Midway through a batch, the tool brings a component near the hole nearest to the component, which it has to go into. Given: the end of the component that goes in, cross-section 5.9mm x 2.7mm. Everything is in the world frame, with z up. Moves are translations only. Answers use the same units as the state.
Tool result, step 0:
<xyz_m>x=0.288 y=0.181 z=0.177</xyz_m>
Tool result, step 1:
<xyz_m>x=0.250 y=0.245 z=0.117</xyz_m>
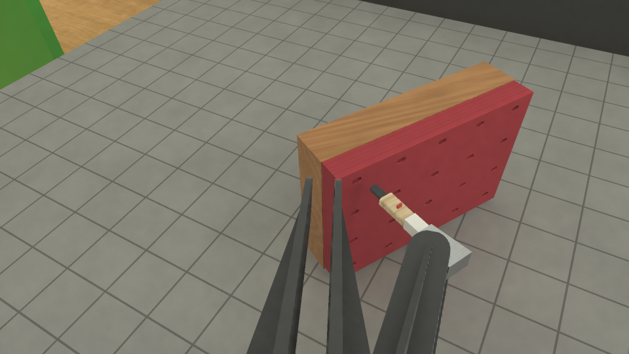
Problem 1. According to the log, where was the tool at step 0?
x=0.288 y=0.181 z=0.177

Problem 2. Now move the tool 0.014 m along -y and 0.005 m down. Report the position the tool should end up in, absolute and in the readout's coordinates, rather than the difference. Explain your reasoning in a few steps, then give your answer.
Now at x=0.250 y=0.245 z=0.117
Move by x=0.000 y=-0.014 z=-0.005
x: 0.250 + 0.000 = 0.250
y: 0.245 - 0.014 = 0.231
z: 0.117 - 0.005 = 0.112
=> x=0.250 y=0.231 z=0.112
